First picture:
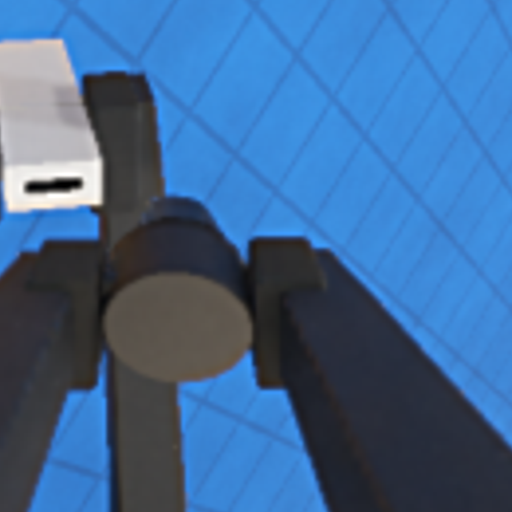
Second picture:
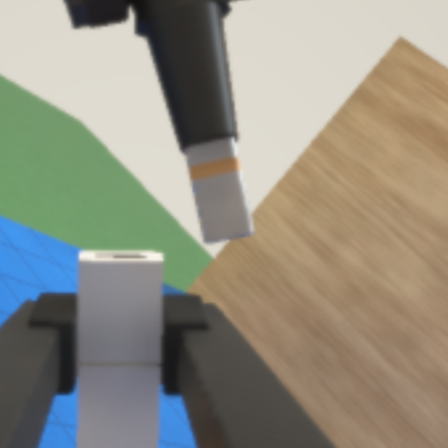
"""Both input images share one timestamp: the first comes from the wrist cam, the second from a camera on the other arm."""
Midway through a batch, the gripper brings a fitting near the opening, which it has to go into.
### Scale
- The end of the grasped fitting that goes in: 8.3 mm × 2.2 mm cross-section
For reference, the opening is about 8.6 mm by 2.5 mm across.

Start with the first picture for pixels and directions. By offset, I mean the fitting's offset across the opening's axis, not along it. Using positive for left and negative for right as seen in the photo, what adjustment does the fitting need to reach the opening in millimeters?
+15.7 mm

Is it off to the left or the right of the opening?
right

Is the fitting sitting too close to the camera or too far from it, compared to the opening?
Too far

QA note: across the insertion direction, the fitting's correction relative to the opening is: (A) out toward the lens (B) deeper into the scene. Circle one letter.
A

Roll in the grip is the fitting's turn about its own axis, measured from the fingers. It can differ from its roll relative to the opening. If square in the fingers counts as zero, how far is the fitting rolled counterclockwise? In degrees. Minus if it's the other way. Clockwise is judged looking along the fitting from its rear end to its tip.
-8

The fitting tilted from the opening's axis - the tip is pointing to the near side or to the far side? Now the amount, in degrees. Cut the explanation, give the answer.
Far side, 24 degrees

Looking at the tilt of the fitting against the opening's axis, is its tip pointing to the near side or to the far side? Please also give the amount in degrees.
Far side, 24 degrees

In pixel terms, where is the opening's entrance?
(54, 185)

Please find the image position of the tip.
(177, 206)

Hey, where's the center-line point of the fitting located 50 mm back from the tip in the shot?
(177, 300)

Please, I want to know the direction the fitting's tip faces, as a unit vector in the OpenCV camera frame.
[0.01, -0.17, 0.99]

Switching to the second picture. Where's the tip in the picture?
(229, 238)

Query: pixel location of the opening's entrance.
(120, 256)

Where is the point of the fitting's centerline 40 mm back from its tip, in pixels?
(179, 5)

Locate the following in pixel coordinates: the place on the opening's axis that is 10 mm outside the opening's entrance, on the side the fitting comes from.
(121, 194)

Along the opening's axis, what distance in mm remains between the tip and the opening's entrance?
3.7 mm

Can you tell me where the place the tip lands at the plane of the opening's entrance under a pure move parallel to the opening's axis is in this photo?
(228, 261)

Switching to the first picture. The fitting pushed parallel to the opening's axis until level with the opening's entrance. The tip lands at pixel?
(171, 193)

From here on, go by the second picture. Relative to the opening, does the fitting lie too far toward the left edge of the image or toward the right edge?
It lies too far toward the right edge.

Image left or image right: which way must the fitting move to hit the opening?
Image left
